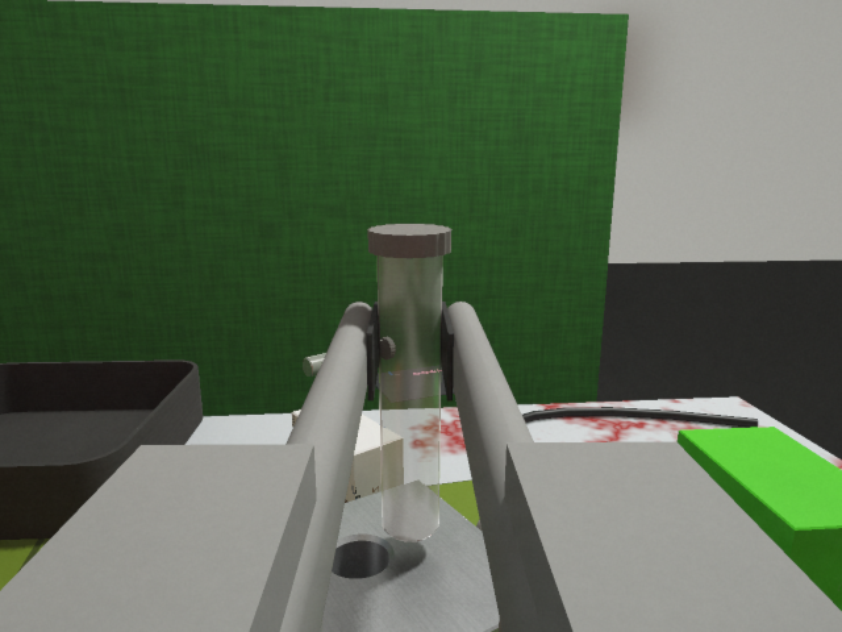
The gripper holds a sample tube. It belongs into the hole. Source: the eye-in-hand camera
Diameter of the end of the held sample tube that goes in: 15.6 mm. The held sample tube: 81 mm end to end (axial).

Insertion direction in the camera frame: [0.00, 0.97, 0.26]
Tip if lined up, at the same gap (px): [358, 532]
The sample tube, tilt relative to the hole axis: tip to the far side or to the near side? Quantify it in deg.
2 deg to the far side
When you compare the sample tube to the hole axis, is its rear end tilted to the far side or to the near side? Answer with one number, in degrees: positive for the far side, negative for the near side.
-2
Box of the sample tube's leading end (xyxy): [385, 510, 436, 541]
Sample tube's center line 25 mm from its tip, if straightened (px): [410, 441]
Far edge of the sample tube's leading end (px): [409, 510]
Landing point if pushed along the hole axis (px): [410, 547]
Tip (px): [410, 525]
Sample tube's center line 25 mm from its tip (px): [410, 443]
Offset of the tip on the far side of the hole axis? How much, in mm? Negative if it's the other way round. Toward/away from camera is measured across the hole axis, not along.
2.5
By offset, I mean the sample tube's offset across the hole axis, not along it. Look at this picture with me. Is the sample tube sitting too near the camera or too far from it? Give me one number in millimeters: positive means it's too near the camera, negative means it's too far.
-2.5 mm
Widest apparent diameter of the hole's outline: 61 px
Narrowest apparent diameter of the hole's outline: 38 px
